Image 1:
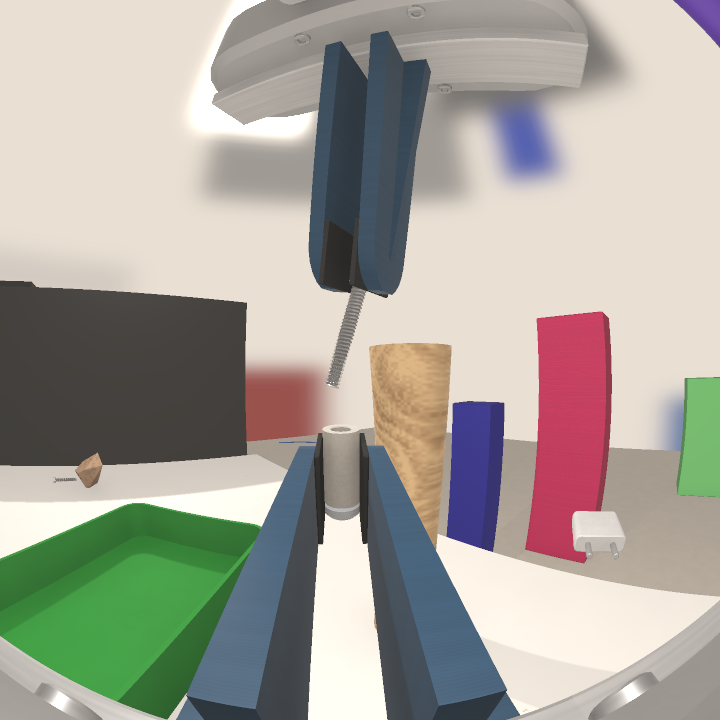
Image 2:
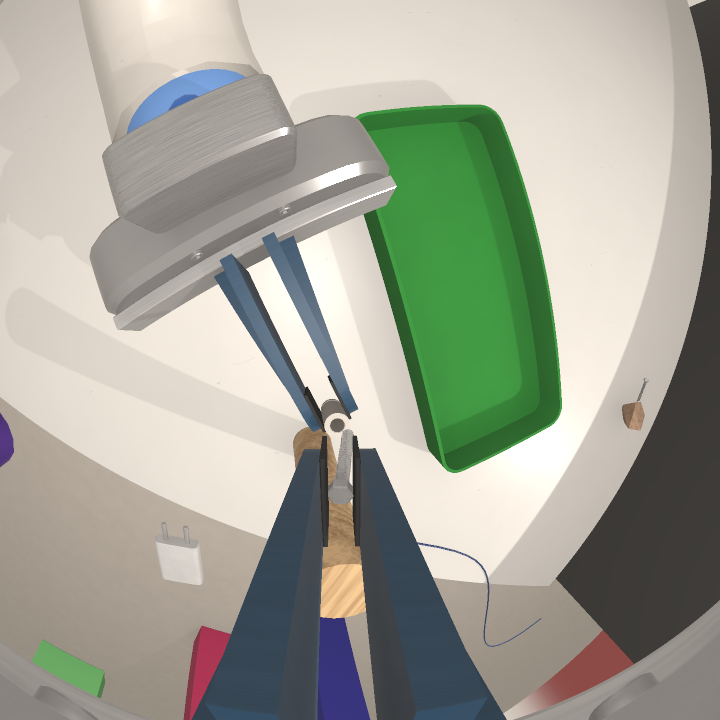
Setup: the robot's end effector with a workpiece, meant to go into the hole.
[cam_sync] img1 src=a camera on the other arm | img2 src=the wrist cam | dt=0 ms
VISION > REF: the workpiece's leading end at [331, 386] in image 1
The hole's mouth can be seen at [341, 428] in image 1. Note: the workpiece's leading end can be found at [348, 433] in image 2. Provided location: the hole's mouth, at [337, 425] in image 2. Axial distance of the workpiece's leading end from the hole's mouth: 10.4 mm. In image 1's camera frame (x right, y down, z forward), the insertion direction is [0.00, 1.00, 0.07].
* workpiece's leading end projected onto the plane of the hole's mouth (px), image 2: [344, 424]
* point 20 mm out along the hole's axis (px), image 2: [344, 445]
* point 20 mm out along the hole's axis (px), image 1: [340, 347]
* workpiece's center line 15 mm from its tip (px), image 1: [347, 328]

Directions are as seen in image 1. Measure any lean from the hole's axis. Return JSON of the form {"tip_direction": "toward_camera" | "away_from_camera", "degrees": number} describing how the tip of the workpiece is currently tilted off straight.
{"tip_direction": "toward_camera", "degrees": 7}

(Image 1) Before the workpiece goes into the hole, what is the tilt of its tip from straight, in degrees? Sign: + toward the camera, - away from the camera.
+7°

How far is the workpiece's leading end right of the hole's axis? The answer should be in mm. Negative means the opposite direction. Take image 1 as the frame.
-2.3
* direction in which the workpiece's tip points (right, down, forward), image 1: [-0.27, 0.96, -0.07]
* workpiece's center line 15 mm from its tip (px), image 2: [344, 461]

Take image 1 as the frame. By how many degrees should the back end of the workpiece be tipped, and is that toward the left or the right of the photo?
16°, toward the left.

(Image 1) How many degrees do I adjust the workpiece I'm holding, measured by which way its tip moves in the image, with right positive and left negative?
16°
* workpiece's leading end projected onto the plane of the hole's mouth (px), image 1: [332, 428]

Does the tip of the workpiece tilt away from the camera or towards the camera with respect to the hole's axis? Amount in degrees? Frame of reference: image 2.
towards, 9 degrees

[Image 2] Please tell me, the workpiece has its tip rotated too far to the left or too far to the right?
Too far to the right.

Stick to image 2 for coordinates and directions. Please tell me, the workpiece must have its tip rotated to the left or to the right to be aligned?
To the left.
